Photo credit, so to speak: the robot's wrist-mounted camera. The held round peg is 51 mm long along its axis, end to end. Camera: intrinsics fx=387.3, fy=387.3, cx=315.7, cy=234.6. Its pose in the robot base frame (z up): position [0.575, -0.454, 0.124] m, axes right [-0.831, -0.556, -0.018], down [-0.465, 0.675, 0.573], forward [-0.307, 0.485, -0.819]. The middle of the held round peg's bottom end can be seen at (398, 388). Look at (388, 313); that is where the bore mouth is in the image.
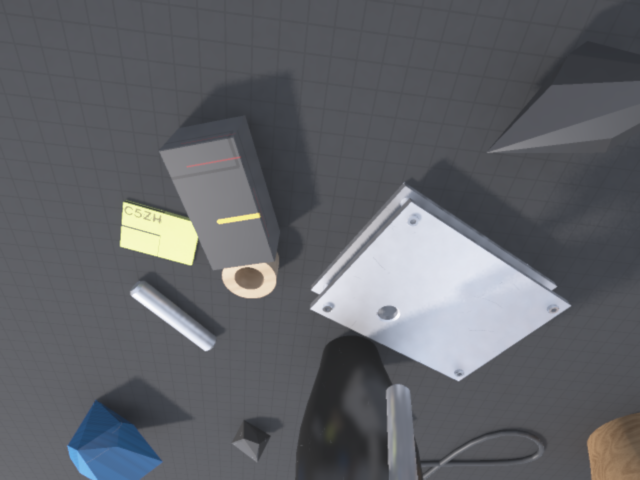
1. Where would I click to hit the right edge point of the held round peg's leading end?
(405, 388)
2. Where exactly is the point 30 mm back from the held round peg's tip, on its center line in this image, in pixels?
(402, 470)
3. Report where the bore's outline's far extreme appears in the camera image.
(389, 320)
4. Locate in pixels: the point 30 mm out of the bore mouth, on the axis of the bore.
(398, 371)
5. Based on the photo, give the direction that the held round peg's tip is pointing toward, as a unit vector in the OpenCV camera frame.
[0.12, -0.57, 0.81]
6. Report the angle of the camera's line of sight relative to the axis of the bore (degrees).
47°
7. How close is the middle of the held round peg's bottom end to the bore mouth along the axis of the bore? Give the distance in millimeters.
33.6 mm
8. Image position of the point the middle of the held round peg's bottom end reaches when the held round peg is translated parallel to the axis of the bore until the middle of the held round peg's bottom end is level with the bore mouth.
(386, 323)
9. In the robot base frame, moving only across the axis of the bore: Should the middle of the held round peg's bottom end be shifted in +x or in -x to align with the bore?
+x
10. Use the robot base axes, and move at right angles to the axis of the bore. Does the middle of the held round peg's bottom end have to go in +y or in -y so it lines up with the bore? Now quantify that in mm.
-y, 5.0 mm
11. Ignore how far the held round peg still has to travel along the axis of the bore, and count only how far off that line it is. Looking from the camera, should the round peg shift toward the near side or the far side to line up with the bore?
Near side
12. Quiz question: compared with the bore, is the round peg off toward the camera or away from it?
Away from it
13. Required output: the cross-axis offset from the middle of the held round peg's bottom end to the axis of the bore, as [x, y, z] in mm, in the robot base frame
[3.4, -5.0, 0.0]
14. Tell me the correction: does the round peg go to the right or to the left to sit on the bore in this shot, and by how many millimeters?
To the right, 1.3 millimeters
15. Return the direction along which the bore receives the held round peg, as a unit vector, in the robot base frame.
[0.00, 0.00, -1.00]
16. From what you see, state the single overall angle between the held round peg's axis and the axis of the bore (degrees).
6°
